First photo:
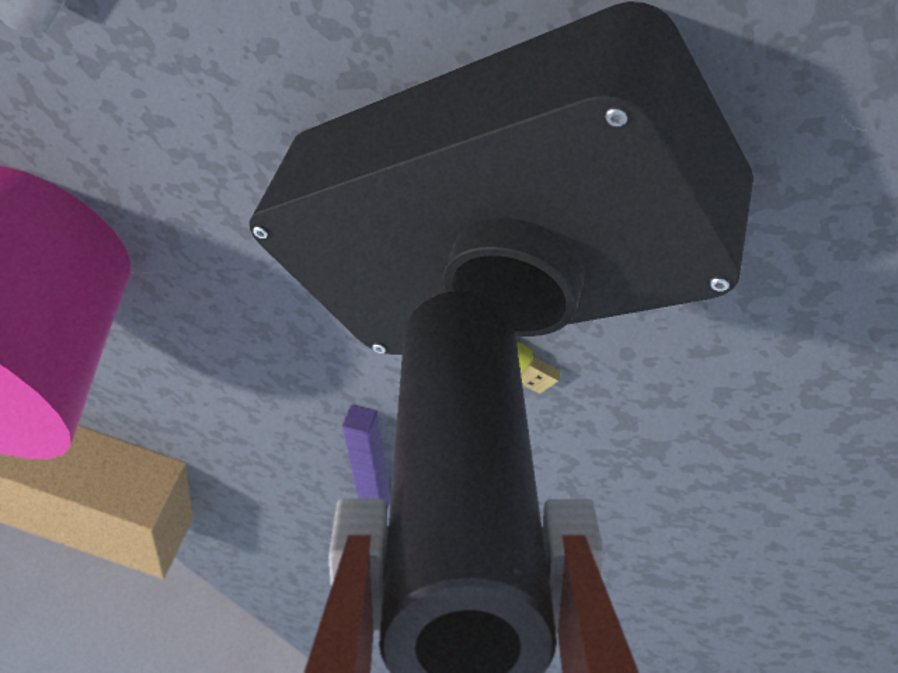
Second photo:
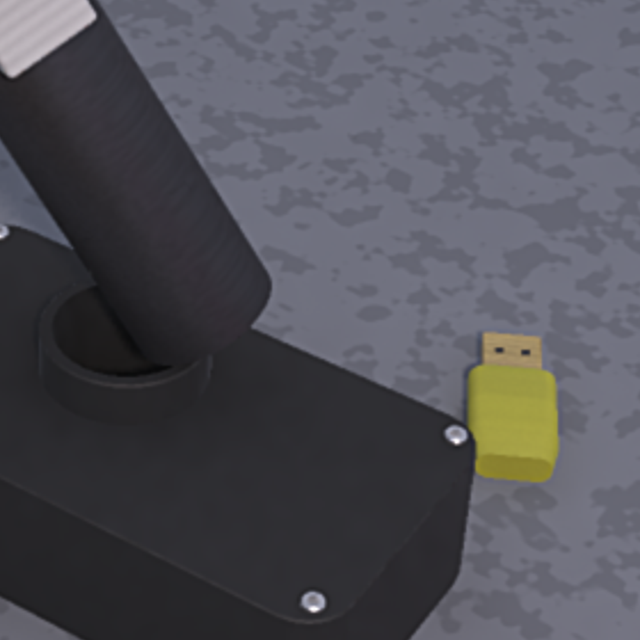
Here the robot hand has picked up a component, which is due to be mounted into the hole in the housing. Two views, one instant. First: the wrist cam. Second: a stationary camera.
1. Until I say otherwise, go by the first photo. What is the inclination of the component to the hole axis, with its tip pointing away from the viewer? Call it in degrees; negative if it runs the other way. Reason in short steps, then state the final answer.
If it were straight, the component would be seen about 57° from end-on
It's seen about 29° from end-on
Its tail end leans 57 - 29 = 28° toward the viewer, so its tip points away from the viewer
Final answer: 28

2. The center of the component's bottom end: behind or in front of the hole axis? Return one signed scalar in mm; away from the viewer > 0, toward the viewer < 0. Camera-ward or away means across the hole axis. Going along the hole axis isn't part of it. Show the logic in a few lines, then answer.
The first photo: tip at [459, 341], hole at [508, 295]
The second photo: tip at [205, 313], hole at [125, 328]
Let g be the gap along the axis, d the offset away from the first photo's camera, and s the offset to the right in the first photo
s ≈ -7.7 mm
In the first photo it looks 14.3 mm out along the axis: 0.8 g + 0.6 d + 0.01 s = 14.3
In the second photo it looks 14.6 mm across the axis (right is positive): 0.98 d - 0.22 s = 14.6
Solving: g = 8.1 mm, d = 13.2 mm
Final answer: 13.2

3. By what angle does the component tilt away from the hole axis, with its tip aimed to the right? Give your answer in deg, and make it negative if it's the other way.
-10

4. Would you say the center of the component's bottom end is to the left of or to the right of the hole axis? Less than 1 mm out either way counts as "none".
Left
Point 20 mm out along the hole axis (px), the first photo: [486, 363]
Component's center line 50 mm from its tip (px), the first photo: [463, 465]
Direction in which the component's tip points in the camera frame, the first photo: [-0.01, -0.49, 0.87]
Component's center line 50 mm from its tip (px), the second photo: [71, 106]
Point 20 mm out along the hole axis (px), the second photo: [127, 244]
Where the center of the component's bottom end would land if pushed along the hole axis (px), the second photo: [203, 346]
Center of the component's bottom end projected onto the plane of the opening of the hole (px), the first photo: [468, 315]
